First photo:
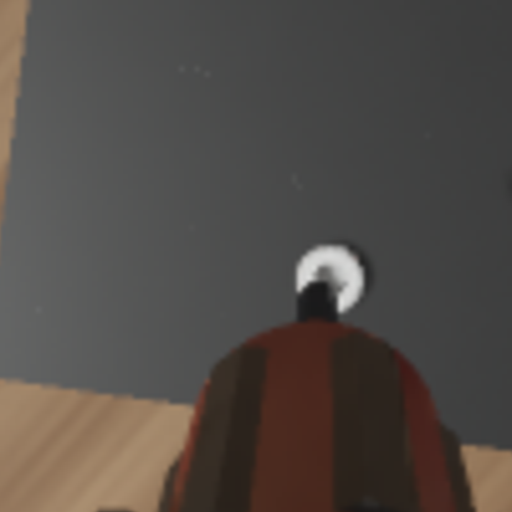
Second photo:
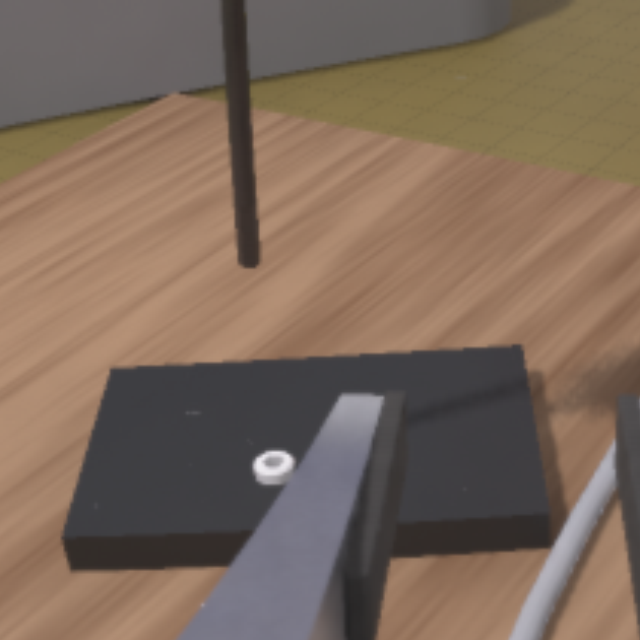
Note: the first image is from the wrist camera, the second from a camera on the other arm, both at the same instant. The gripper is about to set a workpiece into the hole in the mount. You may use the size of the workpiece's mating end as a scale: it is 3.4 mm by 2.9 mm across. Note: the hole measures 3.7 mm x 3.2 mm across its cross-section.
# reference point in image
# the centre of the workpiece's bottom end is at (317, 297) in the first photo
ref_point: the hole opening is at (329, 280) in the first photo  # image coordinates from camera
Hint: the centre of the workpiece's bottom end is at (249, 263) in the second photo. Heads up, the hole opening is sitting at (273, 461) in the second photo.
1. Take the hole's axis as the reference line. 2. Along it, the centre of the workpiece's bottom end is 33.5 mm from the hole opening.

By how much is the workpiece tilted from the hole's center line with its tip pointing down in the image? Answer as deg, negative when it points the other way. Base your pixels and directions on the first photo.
-1.6
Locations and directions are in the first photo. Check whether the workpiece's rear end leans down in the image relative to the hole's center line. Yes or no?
yes
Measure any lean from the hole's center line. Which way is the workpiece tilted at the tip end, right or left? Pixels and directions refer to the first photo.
Left
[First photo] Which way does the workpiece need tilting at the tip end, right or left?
Right
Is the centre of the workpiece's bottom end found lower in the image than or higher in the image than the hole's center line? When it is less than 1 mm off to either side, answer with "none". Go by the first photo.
higher
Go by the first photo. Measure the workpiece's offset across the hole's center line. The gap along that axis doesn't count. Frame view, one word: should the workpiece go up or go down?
down
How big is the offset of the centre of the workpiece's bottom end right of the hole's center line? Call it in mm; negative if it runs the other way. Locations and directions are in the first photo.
0.4
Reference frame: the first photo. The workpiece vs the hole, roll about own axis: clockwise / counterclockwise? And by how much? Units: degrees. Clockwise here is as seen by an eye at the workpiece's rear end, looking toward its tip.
Unclear from this view: somewhere between 21.0° clockwise and 13.0° counterclockwise. I'd look again from closer, or from another side.
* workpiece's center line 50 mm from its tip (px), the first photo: (315, 415)
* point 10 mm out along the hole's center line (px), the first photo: (325, 293)
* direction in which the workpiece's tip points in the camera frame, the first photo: [0.01, -0.14, 0.99]
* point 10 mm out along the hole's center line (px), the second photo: (266, 408)
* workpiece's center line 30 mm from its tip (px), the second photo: (236, 70)
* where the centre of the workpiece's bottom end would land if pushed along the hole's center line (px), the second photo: (274, 451)
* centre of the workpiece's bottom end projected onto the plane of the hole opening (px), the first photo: (333, 254)
